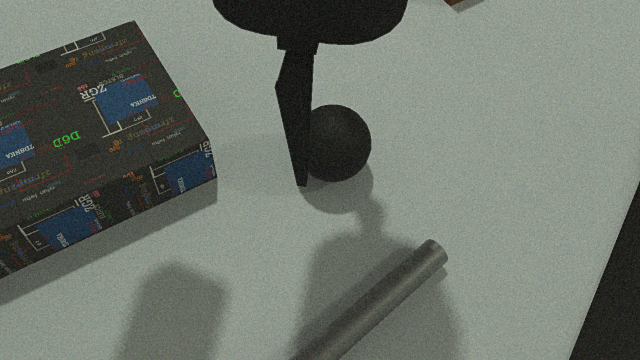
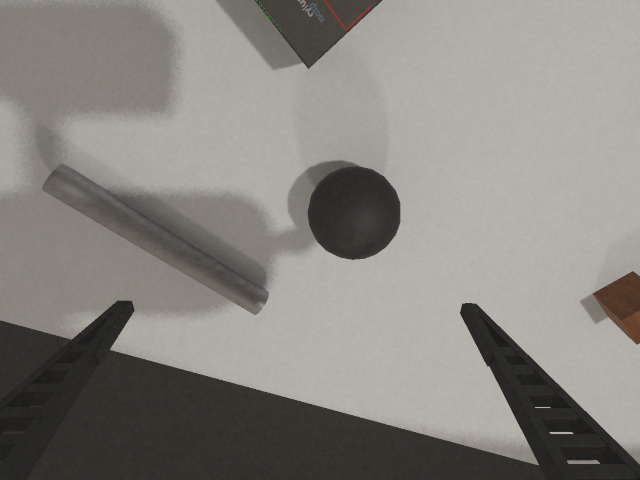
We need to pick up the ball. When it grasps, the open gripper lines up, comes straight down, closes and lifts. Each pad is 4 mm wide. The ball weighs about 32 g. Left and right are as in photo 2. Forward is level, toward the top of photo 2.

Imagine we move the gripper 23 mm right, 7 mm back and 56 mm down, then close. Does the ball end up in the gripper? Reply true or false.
false
